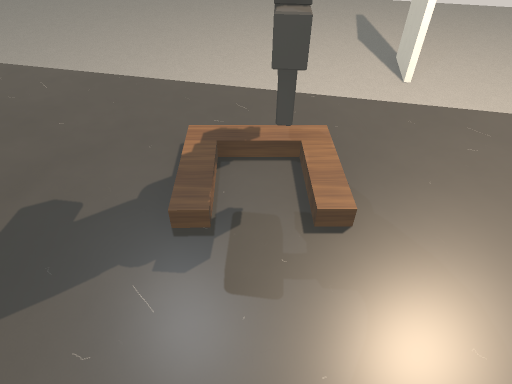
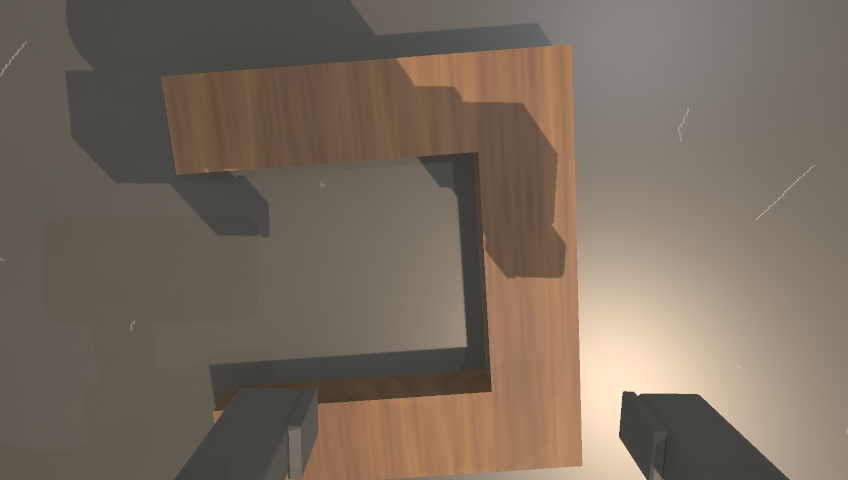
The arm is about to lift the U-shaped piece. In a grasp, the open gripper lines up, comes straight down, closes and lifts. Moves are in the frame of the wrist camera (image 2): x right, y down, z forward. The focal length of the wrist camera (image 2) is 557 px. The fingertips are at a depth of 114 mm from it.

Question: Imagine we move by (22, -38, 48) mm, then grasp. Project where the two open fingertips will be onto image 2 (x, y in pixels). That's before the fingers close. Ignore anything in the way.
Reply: (426, 229) and (639, 232)

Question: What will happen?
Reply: It's held firmly, and lifts cleanly.

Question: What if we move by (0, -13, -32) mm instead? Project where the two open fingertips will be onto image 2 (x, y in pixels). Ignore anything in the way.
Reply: (277, 390) and (695, 396)

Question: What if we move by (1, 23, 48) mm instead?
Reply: (351, 438) and (564, 441)

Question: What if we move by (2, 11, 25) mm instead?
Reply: (344, 423) and (592, 426)

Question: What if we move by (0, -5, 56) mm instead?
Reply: (353, 338) and (555, 341)

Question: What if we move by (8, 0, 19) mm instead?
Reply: (367, 385) and (626, 389)
